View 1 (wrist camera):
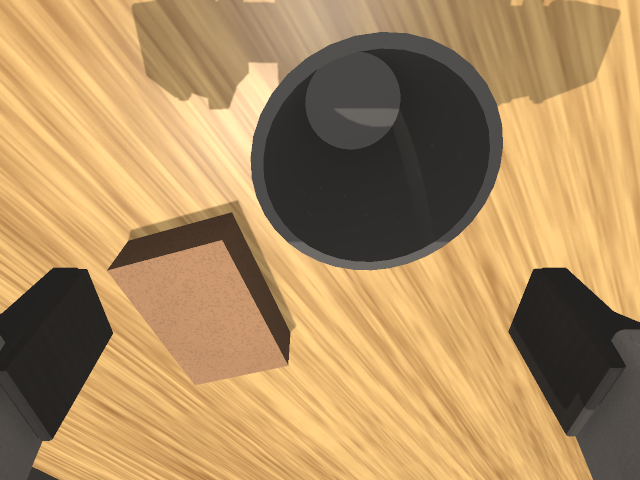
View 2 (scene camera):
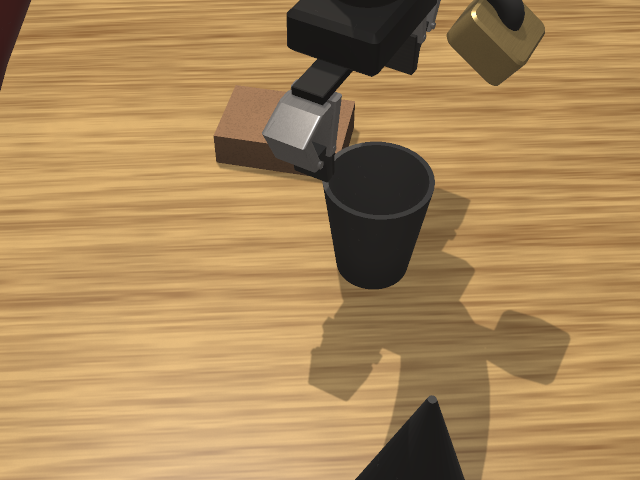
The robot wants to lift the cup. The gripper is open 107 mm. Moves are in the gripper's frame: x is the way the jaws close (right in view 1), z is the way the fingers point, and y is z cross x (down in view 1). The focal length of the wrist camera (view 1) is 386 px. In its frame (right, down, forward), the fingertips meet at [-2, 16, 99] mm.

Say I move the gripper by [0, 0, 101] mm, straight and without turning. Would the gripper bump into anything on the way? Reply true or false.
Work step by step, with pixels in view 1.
Path of the gripper's tip: [312, 301] to [312, 155]
Height above the table: 107 mm to 6 mm
After 86 mm, the body of the gripper hits the cup at [388, 259].
Answer: true

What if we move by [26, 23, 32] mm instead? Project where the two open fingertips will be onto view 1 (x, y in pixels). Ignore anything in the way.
[236, 286] and [532, 286]

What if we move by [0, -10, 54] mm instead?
[162, 177] and [461, 178]

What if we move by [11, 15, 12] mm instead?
[171, 312] and [522, 311]

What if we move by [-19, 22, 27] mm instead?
[102, 295] and [411, 295]
